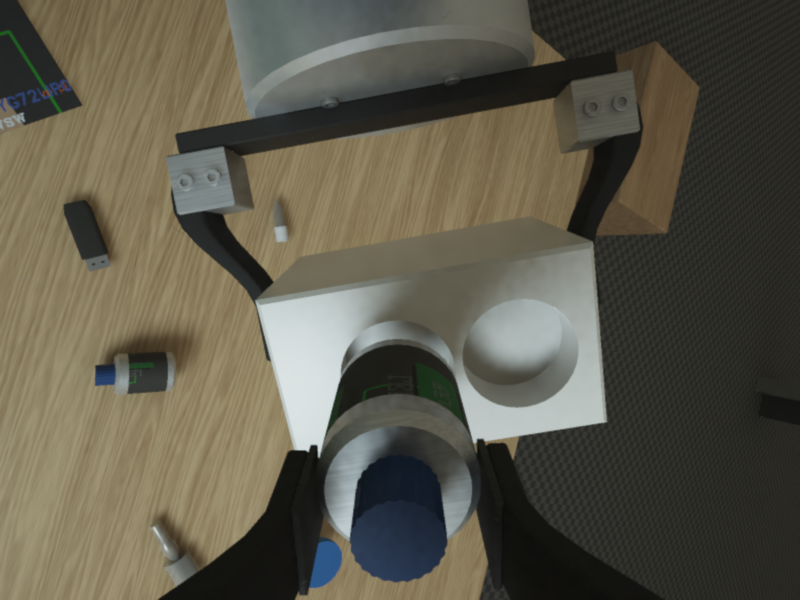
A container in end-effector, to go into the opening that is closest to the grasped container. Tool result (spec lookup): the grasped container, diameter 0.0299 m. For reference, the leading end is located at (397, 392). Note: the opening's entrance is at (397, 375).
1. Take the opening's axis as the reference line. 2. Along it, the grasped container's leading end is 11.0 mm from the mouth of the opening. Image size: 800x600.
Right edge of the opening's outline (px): (455, 375)
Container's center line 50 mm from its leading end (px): (398, 535)
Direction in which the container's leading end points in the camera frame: [-0.01, -0.26, 0.97]
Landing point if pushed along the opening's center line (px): (397, 374)
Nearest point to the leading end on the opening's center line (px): (397, 393)
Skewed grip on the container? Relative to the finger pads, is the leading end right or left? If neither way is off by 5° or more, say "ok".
ok
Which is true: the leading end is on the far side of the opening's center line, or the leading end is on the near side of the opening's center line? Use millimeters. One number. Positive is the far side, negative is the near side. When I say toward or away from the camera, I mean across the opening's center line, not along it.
0
